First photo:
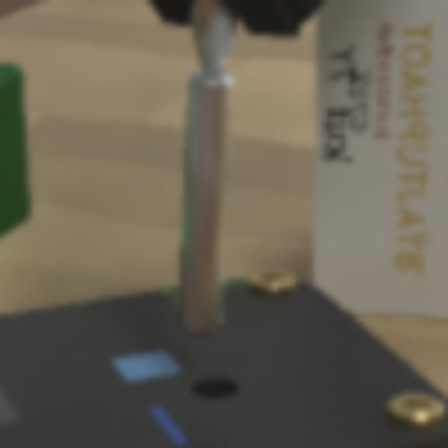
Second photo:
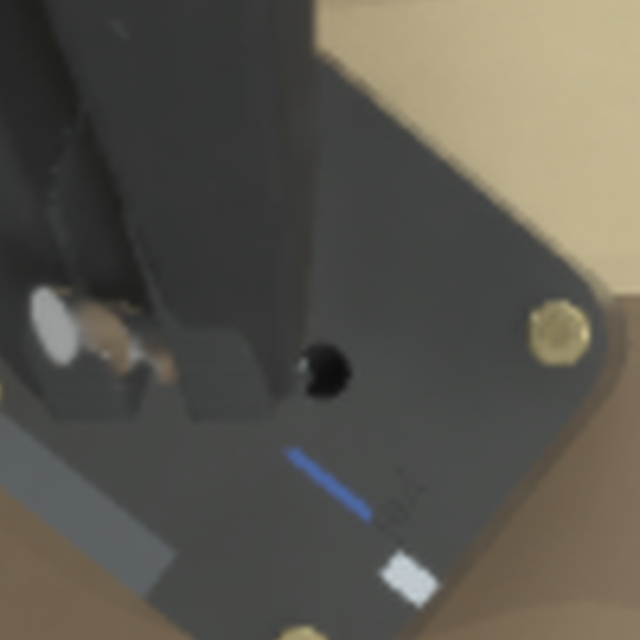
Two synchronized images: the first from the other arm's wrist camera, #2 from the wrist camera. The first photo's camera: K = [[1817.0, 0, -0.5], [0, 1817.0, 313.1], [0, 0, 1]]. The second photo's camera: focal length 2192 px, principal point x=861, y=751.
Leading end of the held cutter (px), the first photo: x=198, y=328
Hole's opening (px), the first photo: x=214, y=388
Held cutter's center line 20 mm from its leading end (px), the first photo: x=207, y=150
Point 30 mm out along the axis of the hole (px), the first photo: x=210, y=124
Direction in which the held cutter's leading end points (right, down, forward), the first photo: [-0.01, 0.93, 0.38]
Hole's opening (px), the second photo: x=322, y=371
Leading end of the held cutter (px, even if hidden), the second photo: x=284, y=376
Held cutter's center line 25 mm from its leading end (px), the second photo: x=212, y=360
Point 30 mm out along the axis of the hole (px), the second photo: x=226, y=370
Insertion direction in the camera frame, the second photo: [0.01, -0.17, 0.99]
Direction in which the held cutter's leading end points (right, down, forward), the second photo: [-0.04, -0.12, 0.99]
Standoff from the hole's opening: 7.0 mm
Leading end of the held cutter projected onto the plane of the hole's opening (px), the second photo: x=304, y=376
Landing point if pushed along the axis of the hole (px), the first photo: x=199, y=386
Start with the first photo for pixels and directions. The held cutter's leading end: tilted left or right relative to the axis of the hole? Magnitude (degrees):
4° left
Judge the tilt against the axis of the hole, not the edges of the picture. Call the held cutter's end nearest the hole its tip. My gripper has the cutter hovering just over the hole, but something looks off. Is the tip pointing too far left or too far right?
Too far left.
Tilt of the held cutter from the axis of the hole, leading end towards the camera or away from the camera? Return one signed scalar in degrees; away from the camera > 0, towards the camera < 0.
-1
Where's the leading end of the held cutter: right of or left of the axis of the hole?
Left
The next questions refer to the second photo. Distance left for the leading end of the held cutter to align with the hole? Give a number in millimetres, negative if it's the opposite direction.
-1.6
